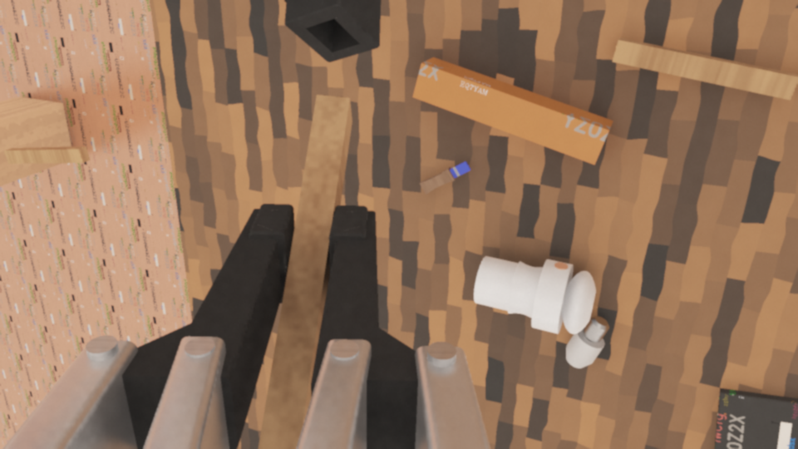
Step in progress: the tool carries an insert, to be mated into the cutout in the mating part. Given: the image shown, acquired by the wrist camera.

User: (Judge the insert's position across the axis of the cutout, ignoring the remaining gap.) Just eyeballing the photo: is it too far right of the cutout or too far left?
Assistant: It's too far right.
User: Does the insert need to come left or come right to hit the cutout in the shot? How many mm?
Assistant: Left, 1 mm
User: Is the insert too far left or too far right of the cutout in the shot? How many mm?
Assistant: Right, 1 mm
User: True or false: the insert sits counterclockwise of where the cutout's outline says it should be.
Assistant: False.
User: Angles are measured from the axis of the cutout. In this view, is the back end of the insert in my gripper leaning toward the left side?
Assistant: Yes
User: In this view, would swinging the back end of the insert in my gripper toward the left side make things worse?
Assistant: Yes
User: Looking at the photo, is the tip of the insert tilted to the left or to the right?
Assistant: To the right.
